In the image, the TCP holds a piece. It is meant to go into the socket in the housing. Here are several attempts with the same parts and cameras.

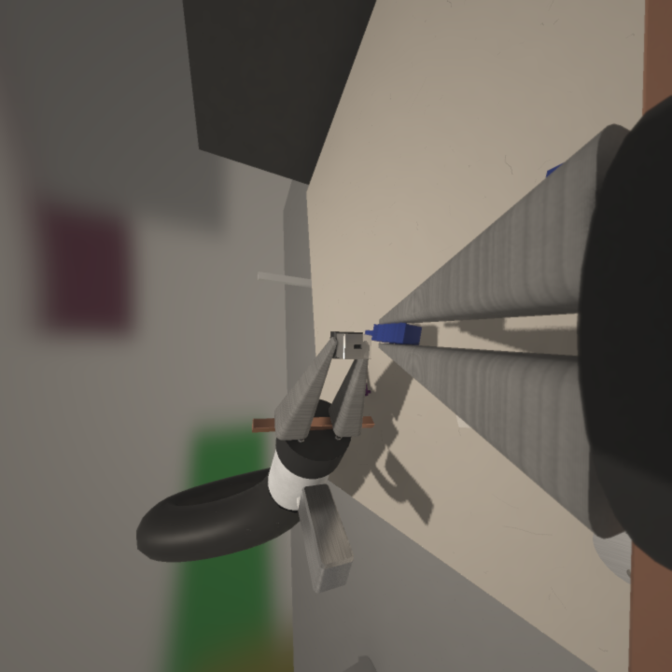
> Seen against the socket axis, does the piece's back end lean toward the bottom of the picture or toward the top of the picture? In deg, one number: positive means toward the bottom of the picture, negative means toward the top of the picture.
+1

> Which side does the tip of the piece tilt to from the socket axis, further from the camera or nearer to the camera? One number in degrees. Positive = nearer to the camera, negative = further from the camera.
0

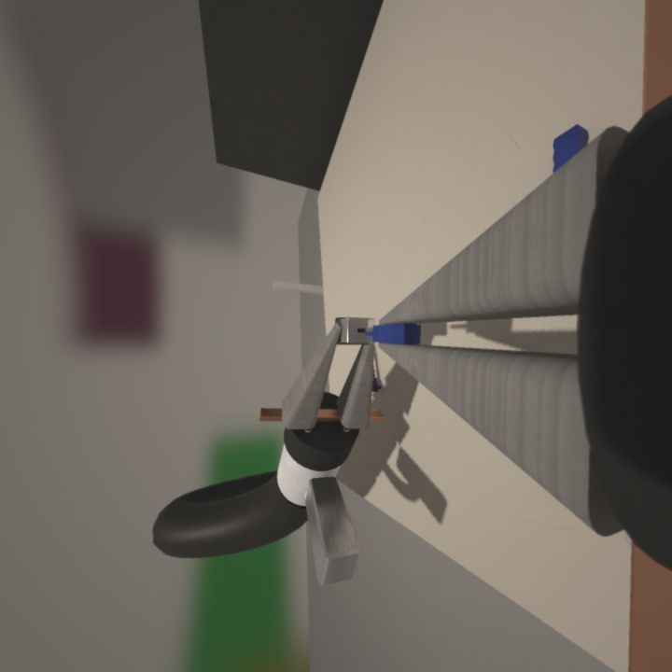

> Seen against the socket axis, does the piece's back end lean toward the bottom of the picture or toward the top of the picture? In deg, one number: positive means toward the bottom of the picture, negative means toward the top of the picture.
+2

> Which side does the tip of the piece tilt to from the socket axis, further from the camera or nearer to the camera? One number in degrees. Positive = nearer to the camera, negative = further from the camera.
+4

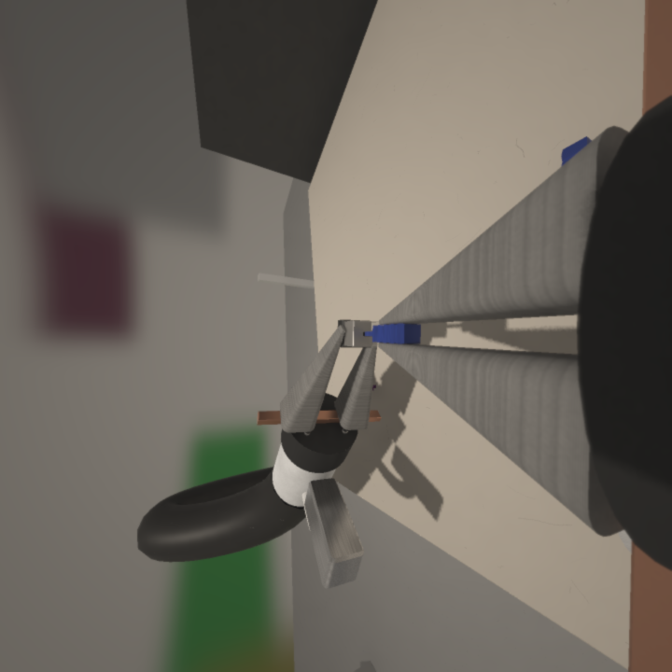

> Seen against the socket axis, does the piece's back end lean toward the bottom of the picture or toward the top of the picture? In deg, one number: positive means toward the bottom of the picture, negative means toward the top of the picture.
0

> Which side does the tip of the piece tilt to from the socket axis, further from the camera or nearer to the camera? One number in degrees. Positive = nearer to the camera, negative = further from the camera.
0

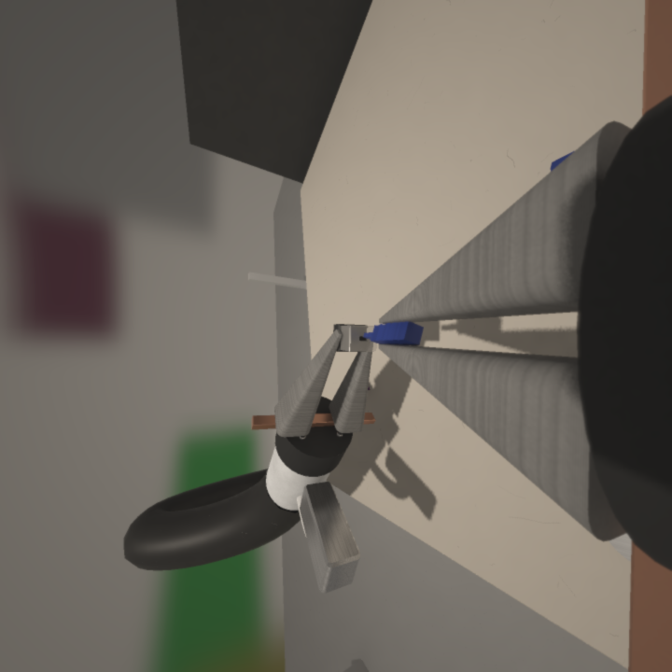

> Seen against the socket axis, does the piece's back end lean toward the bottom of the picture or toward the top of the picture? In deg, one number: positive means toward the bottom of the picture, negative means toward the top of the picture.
-3

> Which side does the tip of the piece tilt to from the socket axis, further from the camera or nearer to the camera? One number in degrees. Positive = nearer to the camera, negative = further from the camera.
0

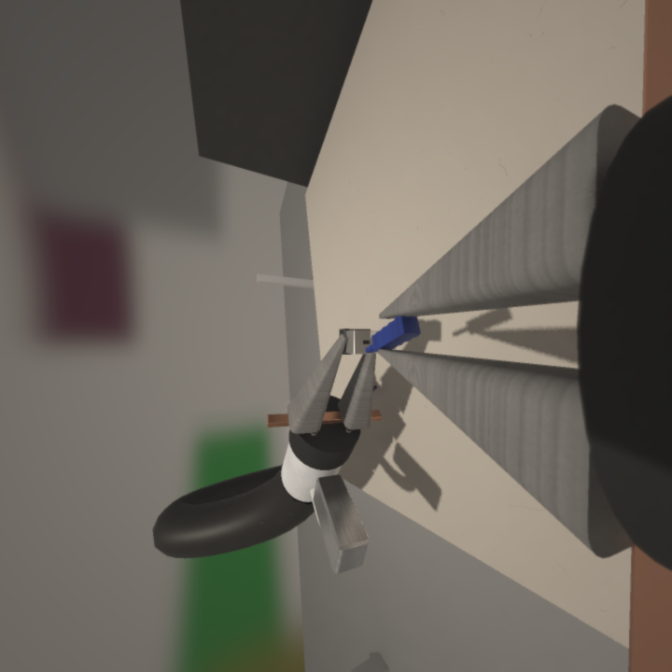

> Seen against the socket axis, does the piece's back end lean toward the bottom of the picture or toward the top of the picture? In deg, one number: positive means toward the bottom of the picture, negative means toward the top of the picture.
-20

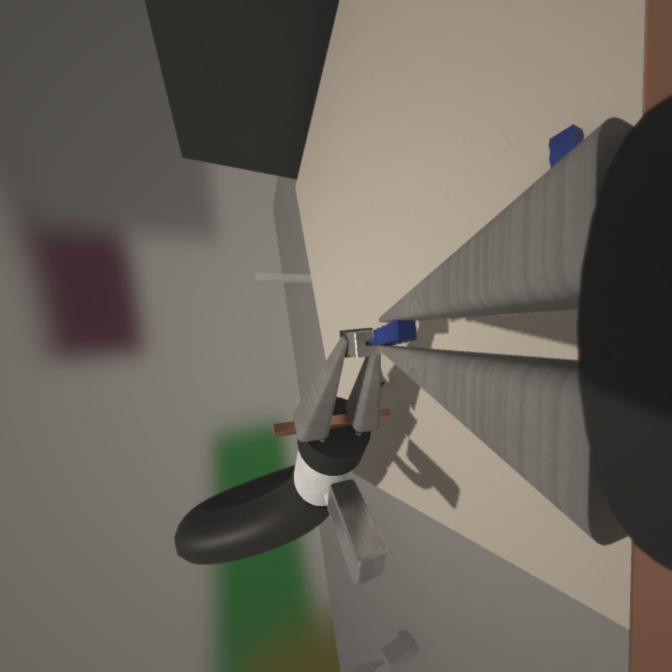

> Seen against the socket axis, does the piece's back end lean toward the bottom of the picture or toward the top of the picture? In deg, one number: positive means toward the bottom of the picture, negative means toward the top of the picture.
-8

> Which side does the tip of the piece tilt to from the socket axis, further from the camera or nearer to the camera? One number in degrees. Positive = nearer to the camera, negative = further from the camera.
-7

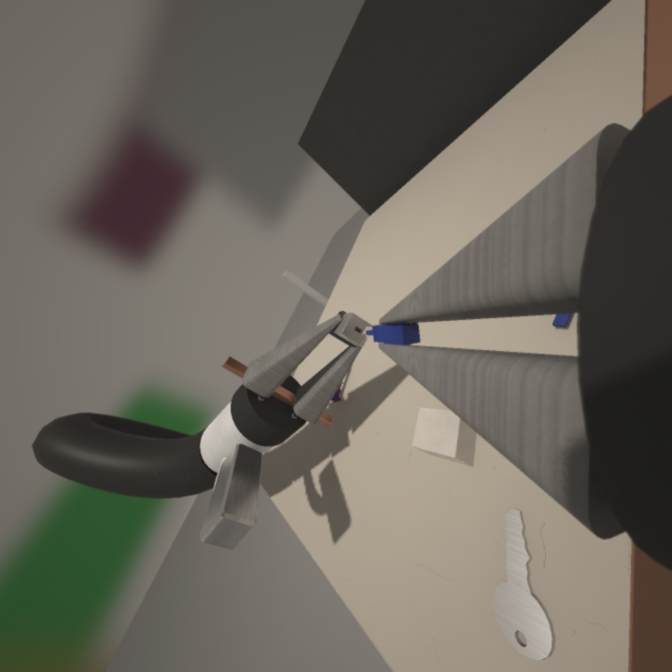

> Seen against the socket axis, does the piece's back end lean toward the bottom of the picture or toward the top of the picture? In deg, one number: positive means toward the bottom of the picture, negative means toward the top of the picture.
0

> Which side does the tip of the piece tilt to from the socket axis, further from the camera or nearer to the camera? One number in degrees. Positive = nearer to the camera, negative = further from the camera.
-2

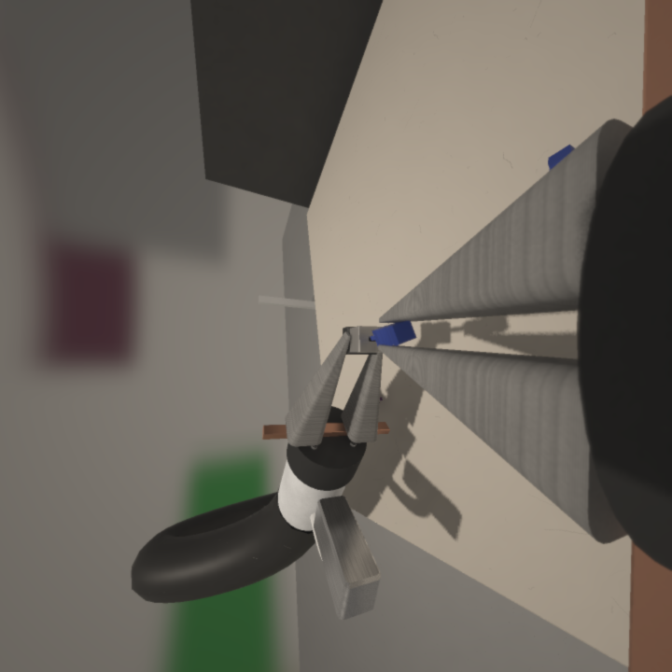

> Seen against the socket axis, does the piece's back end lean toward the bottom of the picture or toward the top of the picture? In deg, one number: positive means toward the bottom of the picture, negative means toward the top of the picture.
0

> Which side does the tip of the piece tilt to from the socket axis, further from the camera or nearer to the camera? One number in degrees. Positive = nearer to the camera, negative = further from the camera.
-10
